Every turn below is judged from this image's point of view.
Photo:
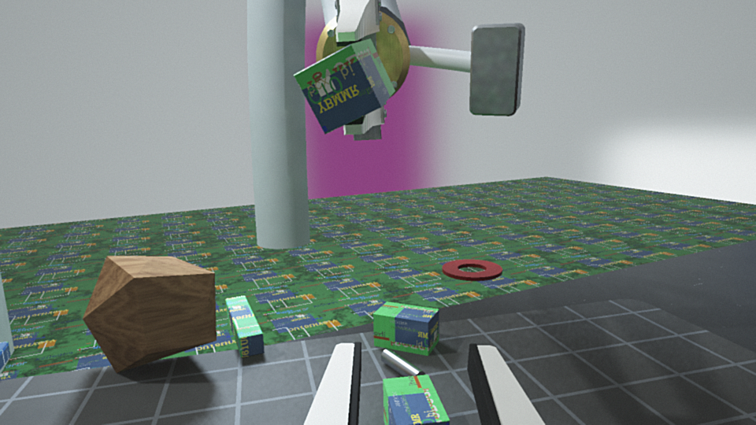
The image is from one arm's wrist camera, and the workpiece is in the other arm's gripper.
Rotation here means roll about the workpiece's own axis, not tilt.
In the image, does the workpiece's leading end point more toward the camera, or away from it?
Toward

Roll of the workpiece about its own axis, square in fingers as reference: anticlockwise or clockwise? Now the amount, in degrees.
24° anticlockwise
